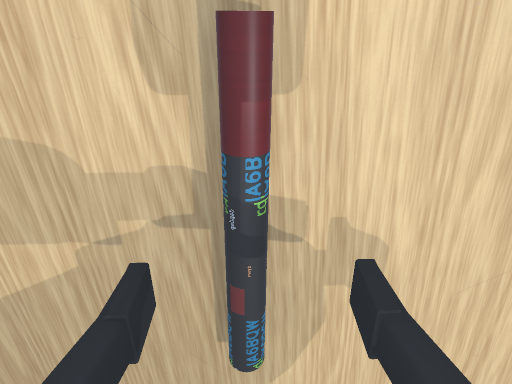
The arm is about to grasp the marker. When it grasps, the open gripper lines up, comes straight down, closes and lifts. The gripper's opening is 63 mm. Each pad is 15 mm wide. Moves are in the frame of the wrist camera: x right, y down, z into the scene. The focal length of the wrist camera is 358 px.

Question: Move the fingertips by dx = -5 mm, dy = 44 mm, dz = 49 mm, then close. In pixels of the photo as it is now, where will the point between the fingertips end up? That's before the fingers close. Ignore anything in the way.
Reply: (243, 351)

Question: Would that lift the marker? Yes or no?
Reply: Yes
